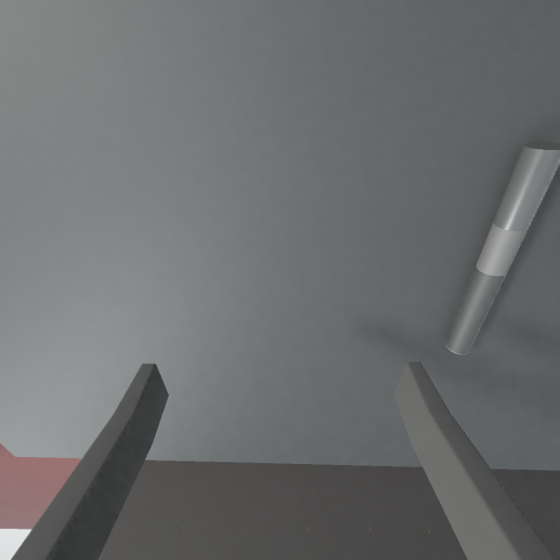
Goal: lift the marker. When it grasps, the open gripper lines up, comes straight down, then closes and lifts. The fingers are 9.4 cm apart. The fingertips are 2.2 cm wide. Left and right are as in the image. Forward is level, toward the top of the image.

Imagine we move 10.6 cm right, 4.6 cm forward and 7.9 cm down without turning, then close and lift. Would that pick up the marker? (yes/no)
yes

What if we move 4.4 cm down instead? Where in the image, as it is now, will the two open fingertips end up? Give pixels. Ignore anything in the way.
(190, 306) and (371, 305)

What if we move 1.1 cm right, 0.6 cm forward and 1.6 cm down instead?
(198, 339) and (417, 338)

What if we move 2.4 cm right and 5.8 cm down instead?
(239, 290) and (408, 289)

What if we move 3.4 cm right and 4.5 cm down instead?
(255, 305) and (436, 304)
